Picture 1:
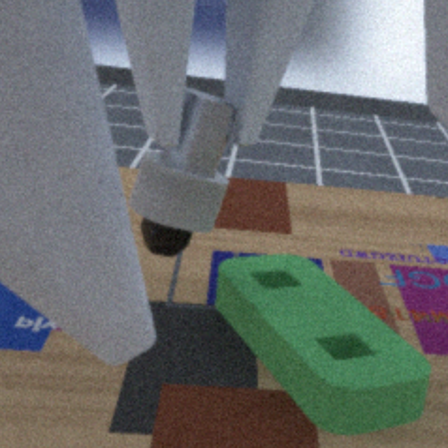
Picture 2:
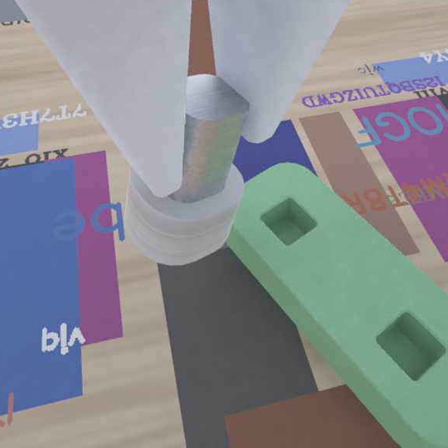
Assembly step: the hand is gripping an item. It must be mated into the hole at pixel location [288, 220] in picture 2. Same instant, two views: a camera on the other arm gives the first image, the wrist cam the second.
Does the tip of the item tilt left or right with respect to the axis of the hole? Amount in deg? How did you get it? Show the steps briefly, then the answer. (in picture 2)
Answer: Tip at (170, 252)
30 mm back along its center line: (193, 156)
If it were straight, that would be at (157, 172)
The difference has a component of 32.7 px right
At about 5.31 px/mm, that's 32.7 / 5.31 = 6.2 mm
Its top leans asin(6.2 / 30) = 12° that way, so its tip points left
Answer: 12 deg left
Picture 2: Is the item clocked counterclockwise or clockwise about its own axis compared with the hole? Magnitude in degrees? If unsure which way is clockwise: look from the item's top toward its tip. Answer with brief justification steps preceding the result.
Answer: Across its tip, its midline runs from (159, 257) to (181, 247)
Matched to the hole, that would run from (159, 257) to (181, 247)
So it's rolled about 0°
Answer: 0 deg
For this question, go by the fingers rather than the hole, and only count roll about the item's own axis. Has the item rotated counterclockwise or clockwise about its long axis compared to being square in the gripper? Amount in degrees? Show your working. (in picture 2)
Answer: Across its tip, its midline runs from (159, 257) to (181, 247)
Square in the fingers, that would run from (159, 257) to (181, 247)
So it's rolled about 0°
Answer: 0 deg
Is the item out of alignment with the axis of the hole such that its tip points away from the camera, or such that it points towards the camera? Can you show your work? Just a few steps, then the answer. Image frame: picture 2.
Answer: Tip at (170, 252)
30 mm back along its center line: (193, 156)
If it were straight, that would be at (157, 172)
The difference has a component of 21.7 px away from the camera
At about 4.13 px/mm, that's 21.7 / 4.13 = 5.3 mm
Its top leans asin(5.3 / 30) = 10° that way, so its tip points towards the camera
Answer: towards
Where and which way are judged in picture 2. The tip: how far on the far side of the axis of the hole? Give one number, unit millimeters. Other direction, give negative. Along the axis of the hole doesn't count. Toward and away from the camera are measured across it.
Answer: -16.4
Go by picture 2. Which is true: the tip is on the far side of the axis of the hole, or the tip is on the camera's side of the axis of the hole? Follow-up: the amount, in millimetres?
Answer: 16.4 mm to the camera's side
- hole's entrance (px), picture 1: (275, 278)
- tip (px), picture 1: (158, 251)
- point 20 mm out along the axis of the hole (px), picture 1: (283, 213)
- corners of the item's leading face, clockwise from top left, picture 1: (144, 245), (165, 249), (173, 257), (151, 253)
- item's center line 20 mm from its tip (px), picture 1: (182, 182)
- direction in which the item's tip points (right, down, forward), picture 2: [-0.22, 0.74, 0.64]
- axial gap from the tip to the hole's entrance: 8.7 mm
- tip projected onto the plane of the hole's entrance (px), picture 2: (173, 269)
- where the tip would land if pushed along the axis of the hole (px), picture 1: (157, 280)
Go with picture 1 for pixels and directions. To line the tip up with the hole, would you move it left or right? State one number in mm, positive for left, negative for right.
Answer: -32.7
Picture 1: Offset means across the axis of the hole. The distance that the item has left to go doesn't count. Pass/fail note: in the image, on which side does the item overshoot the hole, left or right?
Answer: Left
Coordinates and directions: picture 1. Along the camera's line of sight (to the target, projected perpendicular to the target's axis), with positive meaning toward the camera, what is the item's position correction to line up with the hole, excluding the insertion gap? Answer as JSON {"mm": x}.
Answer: {"mm": -7.3}
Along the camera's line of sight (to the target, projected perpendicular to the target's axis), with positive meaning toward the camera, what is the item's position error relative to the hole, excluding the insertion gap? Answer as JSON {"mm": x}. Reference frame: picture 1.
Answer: {"mm": 7.3}
